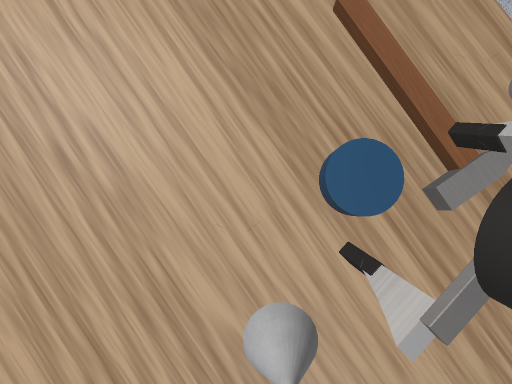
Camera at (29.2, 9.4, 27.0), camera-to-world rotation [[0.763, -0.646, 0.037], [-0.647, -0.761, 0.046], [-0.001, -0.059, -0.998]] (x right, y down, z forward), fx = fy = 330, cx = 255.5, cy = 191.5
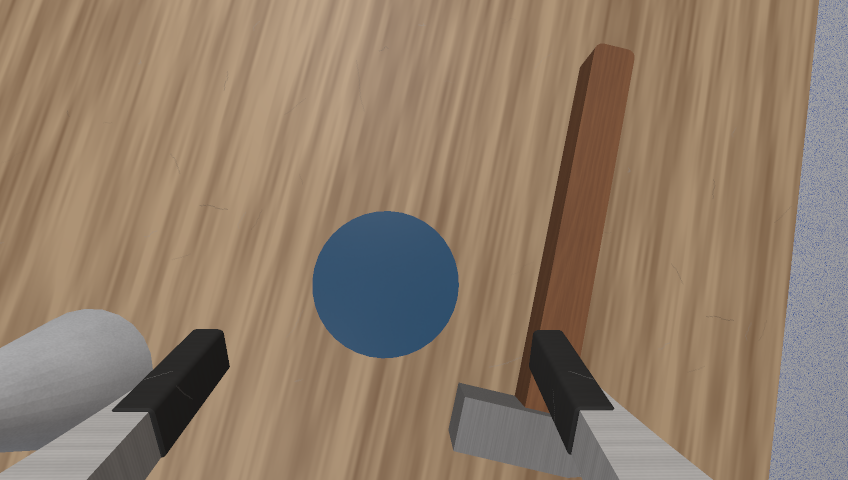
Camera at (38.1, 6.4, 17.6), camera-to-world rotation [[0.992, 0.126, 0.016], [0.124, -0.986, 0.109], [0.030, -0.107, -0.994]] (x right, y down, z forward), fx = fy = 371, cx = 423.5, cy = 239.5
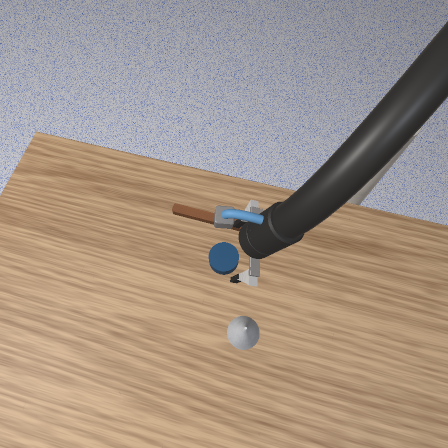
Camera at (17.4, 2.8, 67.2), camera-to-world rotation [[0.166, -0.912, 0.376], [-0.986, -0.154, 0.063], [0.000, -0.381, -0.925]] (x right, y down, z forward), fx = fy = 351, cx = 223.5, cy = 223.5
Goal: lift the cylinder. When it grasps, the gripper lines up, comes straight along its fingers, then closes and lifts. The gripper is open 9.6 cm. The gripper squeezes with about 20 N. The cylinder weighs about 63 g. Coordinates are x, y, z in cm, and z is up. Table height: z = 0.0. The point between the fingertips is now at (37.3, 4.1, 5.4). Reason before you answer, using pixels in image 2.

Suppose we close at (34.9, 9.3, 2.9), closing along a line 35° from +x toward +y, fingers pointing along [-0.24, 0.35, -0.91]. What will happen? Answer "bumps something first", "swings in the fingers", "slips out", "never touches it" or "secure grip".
Open fingertips: (233, 252) and (449, 143)
Their height above the table: 2.9 cm
Way in: clear.
Between the pads: nothing. They close 0.4 cm to the side of it.
Answer: never touches it
